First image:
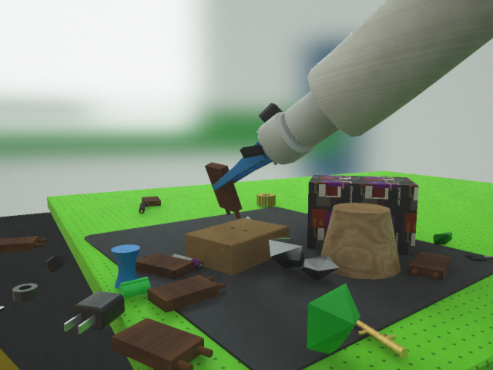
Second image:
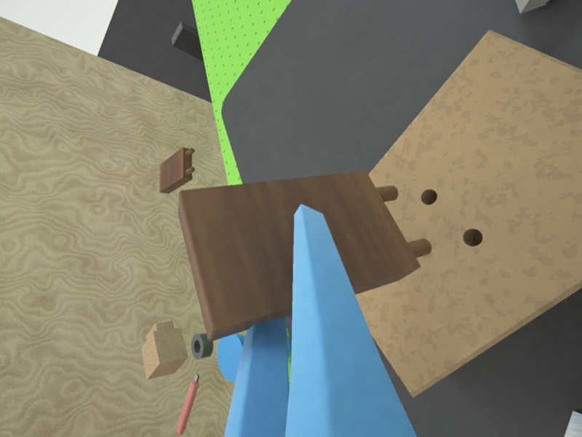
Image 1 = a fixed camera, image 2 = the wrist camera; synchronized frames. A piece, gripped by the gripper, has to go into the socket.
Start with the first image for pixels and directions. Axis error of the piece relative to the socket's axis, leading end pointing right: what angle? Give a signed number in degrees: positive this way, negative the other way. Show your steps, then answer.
Leading end at (233, 215)
50 mm back along its center line: (221, 180)
If it were straight, that would be at (233, 176)
The difference has a component of 12.1 px left
At about 0.82 px/mm, that's 12.1 / 0.82 = 14.8 mm
Its rear end leans asin(14.8 / 50) = 17° that way, so its leading end points right
Final answer: 17
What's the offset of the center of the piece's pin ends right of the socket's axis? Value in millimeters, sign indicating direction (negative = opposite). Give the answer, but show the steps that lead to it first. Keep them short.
Leading end at (233, 215), socket at (238, 229)
Gap along the axis ≈ 18.2 mm
Pushed straight in, it lands at (233, 230)
Its miss has a component of 5.1 px left
Scale that way ≈ 0.79 px/mm
Offset = 5.1 / 0.79 = 6.5 mm
Final answer: -6.5
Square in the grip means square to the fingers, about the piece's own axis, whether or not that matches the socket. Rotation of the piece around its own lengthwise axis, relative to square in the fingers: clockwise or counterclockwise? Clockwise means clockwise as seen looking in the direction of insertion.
clockwise
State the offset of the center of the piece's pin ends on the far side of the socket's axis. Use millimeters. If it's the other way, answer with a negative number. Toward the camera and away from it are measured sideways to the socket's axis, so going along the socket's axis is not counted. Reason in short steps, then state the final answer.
The first image: leading end at (233, 215), socket at (238, 229)
The second image: leading end at (409, 218), socket at (449, 216)
Let g be the gap along the axis, d the offset away from the first image's camera, and s the offset to the right in the first image
s ≈ -6.5 mm
In the first image it looks 16.8 mm out along the axis: 0.97 g + 0.25 d = 16.8
In the second image it looks 4.7 mm across the axis (down is positive): -0.96 d - 0.27 s = 4.7
Solving: g = 18.1 mm, d = -3.1 mm
Final answer: -3.1
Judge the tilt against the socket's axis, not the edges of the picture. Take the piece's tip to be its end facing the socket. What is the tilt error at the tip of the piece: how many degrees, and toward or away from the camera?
16° away from the camera
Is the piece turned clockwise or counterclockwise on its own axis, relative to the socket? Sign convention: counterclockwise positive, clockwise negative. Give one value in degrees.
-14
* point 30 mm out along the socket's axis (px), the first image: (238, 206)
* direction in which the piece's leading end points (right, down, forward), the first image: [0.28, 0.87, 0.40]
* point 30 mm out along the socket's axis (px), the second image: (413, 204)
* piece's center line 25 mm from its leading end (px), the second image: (349, 230)
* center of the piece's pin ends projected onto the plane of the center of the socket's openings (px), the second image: (430, 223)
